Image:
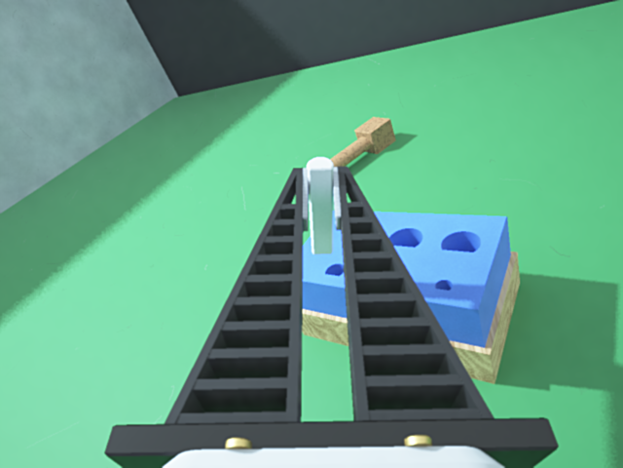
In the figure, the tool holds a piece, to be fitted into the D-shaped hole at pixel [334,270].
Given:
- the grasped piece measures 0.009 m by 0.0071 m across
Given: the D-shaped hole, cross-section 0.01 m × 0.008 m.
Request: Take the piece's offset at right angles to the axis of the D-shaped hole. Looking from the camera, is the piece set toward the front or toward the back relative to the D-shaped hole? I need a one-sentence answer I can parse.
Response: It is set toward the front.
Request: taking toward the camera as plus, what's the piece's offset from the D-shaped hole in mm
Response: +12.0 mm
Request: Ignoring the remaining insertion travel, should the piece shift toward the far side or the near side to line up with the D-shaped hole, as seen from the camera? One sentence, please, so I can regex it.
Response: It should shift toward the far side.
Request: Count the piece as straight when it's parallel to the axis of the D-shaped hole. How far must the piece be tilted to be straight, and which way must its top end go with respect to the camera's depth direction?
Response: 15 degrees, top end away from the camera
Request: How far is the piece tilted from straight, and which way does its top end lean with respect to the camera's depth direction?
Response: 15 degrees, top end toward the camera
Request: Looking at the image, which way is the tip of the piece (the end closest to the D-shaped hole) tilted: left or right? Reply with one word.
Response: left
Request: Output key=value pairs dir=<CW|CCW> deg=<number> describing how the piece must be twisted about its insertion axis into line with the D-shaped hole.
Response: dir=CW deg=29
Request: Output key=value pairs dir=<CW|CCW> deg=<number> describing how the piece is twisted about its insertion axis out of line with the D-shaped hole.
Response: dir=CCW deg=29
